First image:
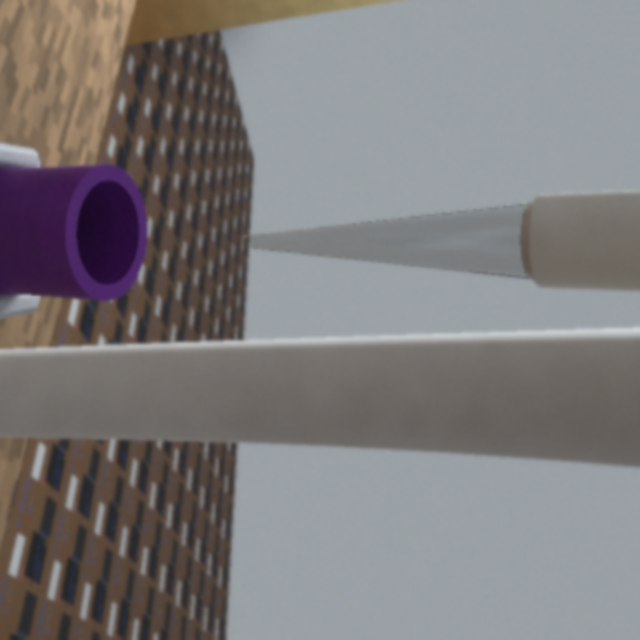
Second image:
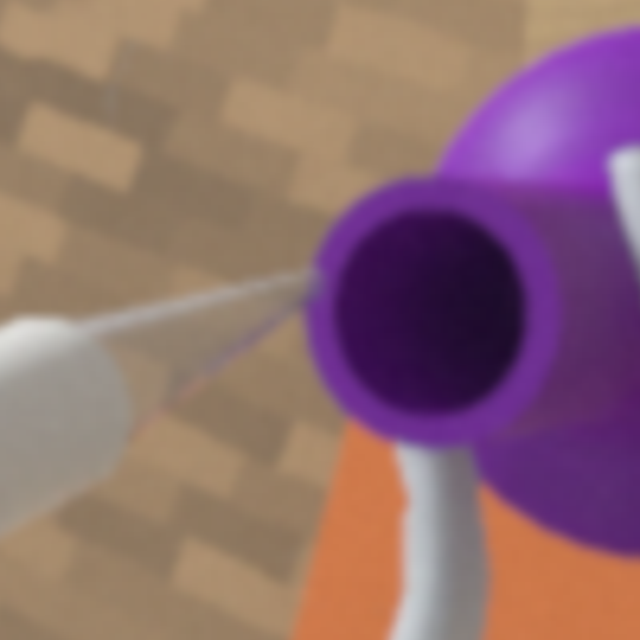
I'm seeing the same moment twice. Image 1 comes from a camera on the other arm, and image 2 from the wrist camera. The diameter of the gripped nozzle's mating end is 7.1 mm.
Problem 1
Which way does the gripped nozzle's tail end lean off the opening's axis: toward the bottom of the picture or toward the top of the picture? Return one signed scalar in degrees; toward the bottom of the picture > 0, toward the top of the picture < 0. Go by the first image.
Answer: -1.2

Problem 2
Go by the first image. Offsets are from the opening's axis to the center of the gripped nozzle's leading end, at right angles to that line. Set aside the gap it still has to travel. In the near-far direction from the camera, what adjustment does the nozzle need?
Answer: Move it nearer the camera.

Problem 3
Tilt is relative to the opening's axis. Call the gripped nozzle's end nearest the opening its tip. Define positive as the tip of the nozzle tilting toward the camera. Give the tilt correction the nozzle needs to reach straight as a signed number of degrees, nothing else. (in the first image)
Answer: 9.3

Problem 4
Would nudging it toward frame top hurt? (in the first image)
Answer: No

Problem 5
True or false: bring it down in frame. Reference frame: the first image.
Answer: False
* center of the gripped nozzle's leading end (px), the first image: (242, 241)
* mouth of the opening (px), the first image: (109, 232)
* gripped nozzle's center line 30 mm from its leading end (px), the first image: (500, 241)
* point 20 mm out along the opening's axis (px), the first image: (245, 235)
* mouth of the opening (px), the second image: (429, 313)
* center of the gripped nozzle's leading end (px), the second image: (313, 283)
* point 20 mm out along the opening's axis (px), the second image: (302, 322)
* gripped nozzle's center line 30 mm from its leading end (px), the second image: (84, 390)
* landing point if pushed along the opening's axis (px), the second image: (429, 277)
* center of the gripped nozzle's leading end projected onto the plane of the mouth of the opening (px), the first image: (119, 238)
